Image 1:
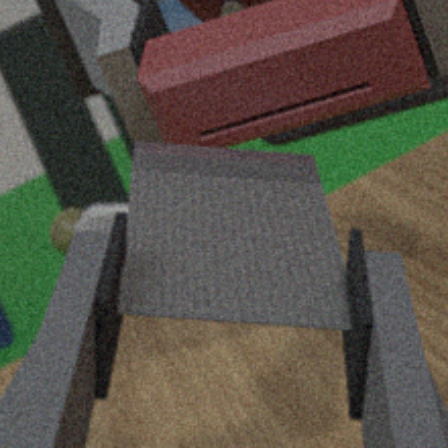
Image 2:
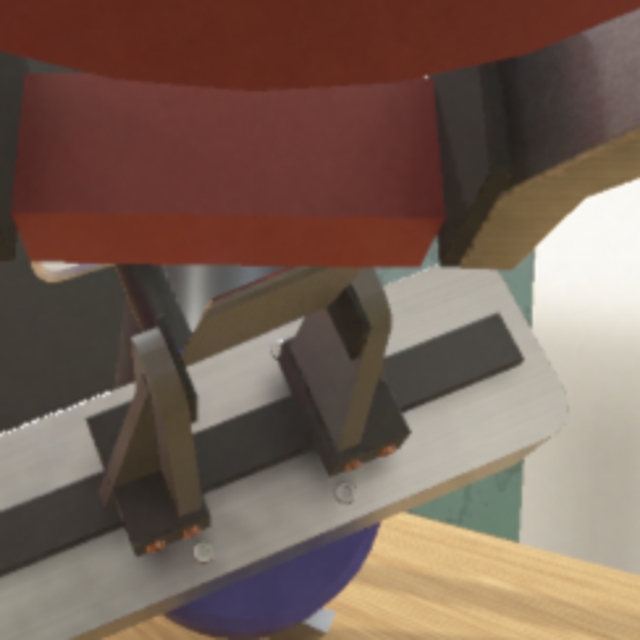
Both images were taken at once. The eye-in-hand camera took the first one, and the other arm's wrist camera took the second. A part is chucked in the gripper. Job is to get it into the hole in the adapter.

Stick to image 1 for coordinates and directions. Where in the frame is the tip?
(224, 149)

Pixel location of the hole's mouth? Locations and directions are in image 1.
(283, 111)

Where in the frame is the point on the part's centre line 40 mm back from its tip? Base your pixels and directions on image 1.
(237, 288)

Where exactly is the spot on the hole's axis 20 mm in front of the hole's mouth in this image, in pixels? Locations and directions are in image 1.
(284, 181)

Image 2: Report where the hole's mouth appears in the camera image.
(235, 235)

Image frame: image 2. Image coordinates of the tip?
(315, 257)

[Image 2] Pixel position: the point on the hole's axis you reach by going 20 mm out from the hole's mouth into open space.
(231, 294)

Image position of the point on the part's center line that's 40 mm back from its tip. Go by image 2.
(258, 329)

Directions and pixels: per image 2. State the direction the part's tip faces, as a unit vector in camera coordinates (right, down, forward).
[0.12, -0.33, -0.94]

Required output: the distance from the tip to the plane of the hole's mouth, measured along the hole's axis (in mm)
6 mm

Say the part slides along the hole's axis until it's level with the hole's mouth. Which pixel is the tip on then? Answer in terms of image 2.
(319, 238)

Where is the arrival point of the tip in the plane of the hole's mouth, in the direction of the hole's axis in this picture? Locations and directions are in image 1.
(225, 129)

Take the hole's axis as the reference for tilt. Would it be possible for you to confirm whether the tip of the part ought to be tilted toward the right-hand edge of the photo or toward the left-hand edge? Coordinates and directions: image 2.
It ought to be tilted toward the left-hand edge.

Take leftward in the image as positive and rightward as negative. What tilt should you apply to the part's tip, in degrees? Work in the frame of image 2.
8.0°

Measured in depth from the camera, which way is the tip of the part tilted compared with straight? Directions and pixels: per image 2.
Toward the camera

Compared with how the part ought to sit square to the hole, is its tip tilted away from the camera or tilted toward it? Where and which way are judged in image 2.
Toward it

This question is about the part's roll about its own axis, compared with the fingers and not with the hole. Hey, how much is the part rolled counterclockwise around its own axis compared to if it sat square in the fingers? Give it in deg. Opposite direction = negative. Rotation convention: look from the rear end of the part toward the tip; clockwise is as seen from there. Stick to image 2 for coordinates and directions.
-2.5

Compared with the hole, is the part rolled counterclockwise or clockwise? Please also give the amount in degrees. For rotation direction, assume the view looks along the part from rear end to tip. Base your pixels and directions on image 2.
Clockwise, 25.7°

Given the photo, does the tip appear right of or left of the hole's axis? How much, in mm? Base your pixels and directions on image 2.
Right, 10 mm
